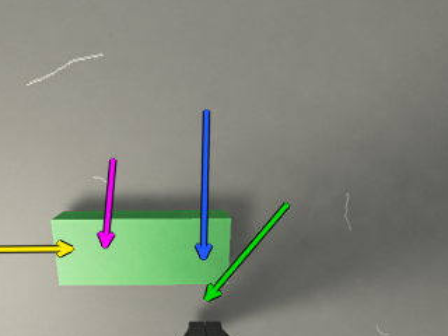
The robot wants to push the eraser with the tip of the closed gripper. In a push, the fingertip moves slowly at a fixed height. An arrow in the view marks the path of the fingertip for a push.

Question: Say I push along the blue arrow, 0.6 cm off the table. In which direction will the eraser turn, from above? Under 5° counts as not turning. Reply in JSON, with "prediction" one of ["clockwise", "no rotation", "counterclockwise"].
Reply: {"prediction": "clockwise"}
